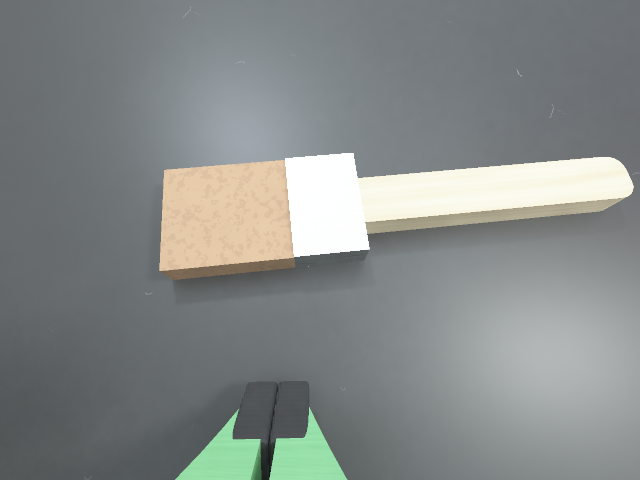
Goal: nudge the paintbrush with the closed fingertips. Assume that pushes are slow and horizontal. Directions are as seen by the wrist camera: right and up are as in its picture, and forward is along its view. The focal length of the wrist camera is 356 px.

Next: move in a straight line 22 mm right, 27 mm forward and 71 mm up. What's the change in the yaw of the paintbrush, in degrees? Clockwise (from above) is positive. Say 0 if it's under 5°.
13

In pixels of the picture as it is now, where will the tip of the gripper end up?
[343, 186]
